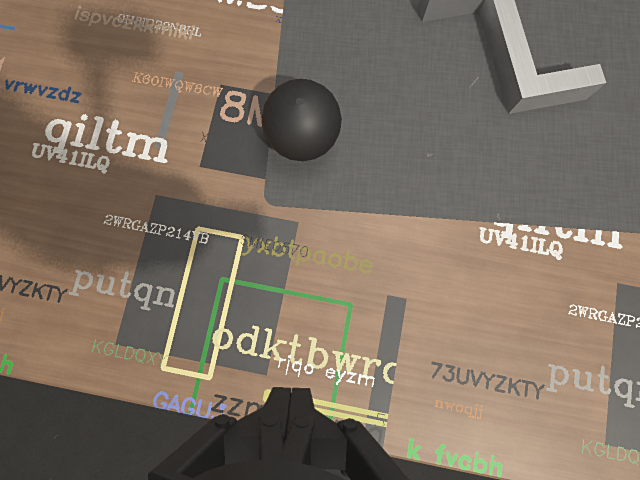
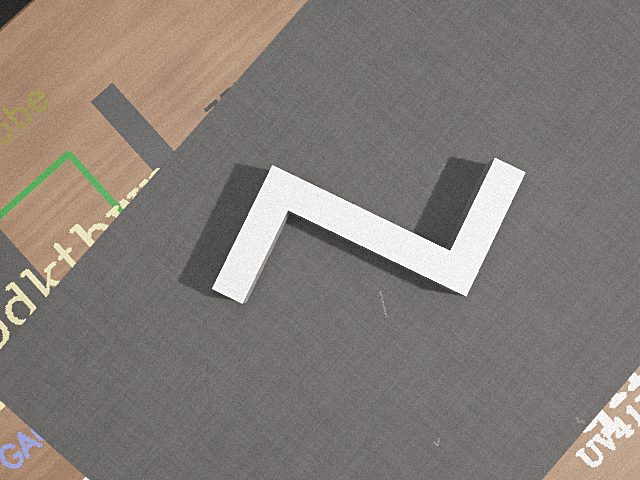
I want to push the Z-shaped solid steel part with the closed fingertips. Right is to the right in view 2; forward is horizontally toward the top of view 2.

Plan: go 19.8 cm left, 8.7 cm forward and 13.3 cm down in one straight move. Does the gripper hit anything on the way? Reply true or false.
false
